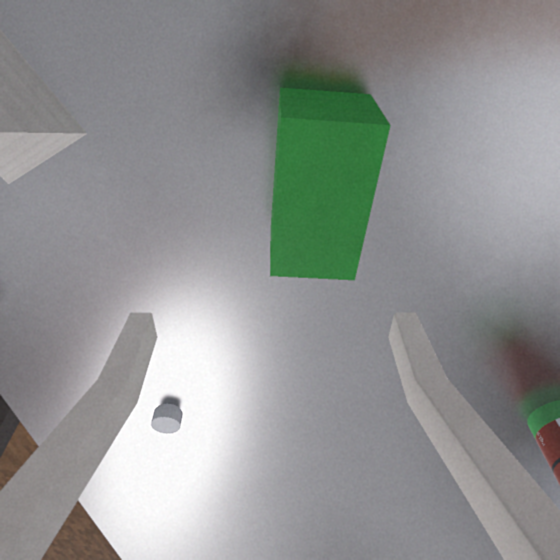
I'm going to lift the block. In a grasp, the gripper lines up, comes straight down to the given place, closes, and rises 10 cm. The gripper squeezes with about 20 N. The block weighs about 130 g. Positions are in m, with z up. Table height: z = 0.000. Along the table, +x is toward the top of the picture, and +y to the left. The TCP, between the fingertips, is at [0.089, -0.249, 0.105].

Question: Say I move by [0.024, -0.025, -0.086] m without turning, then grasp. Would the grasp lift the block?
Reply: Yes

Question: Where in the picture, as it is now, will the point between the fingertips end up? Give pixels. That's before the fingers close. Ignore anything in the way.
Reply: [327, 160]

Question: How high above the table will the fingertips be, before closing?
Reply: 0.019 m

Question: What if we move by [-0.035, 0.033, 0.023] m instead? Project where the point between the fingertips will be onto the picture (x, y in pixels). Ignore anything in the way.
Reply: [181, 443]

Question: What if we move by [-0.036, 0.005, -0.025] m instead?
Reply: [262, 344]

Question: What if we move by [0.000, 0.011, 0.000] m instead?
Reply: [241, 326]

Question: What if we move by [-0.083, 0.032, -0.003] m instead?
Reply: [206, 446]

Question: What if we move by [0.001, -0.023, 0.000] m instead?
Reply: [339, 322]

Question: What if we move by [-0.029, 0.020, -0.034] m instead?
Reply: [229, 318]

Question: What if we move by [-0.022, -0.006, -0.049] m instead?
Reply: [286, 286]
